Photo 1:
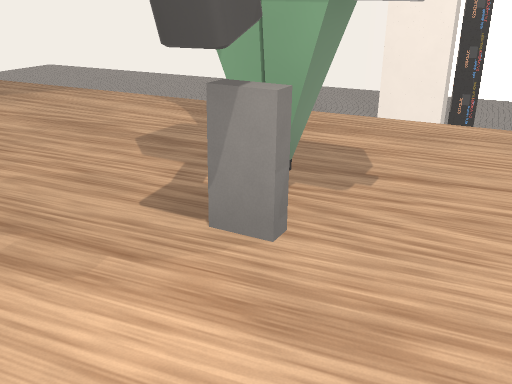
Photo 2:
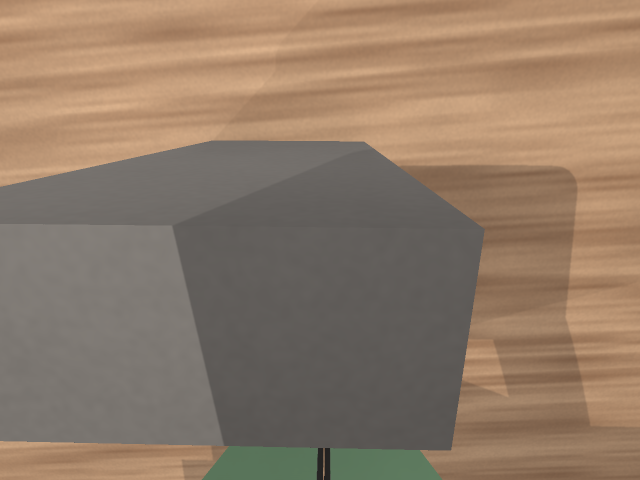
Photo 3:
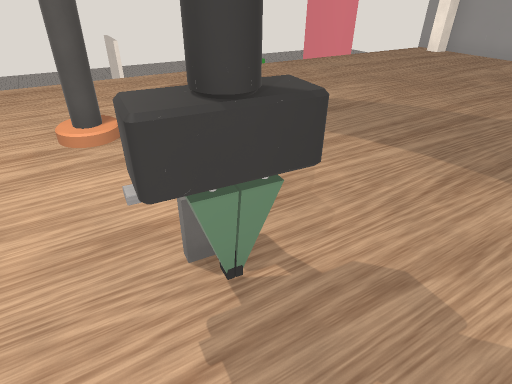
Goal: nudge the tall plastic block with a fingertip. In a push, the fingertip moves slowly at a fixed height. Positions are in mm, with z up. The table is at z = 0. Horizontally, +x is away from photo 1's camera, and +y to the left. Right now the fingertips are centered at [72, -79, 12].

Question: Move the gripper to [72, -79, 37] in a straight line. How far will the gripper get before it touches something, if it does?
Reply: All the way
